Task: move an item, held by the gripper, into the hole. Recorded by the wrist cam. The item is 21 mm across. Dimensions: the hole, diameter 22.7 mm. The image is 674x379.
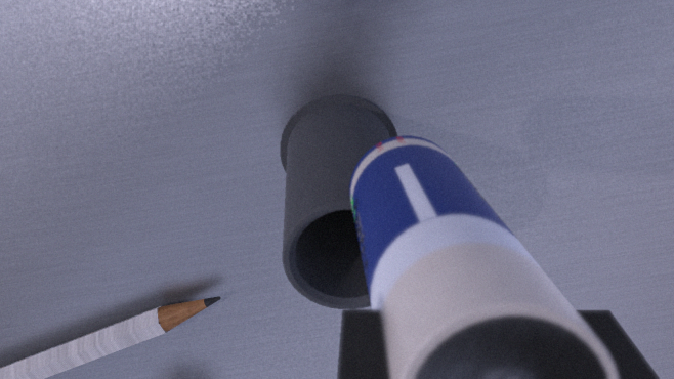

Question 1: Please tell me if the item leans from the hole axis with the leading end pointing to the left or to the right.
Left
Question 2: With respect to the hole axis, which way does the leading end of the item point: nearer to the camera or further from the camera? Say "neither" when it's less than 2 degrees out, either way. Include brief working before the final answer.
If it were straight, the item would be seen about 33° from end-on
It's seen about 18° from end-on
Its tail end leans 33 - 18 = 15° nearer to the camera, so its leading end points further from the camera
So: Further
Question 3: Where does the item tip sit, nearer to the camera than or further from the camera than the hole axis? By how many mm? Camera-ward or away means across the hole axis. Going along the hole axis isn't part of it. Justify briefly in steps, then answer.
Leading end at (405, 189), hole at (349, 258)
Gap along the axis ≈ 4.7 mm
Pushed straight in, it lands at (402, 176)
Its miss has a component of 73.3 px nearer to the camera
Scale that way ≈ 4.15 px/mm
Offset = 73.3 / 4.15 = 17.7 mm
So: 17.7 mm nearer
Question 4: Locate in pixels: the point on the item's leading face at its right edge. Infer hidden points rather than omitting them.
(459, 180)
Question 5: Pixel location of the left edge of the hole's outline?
(295, 266)
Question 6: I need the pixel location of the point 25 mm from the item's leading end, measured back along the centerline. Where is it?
(427, 236)
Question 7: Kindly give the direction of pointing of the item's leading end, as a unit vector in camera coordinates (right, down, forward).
[-0.02, -0.18, 0.98]
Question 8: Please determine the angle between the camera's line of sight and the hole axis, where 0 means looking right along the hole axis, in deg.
38
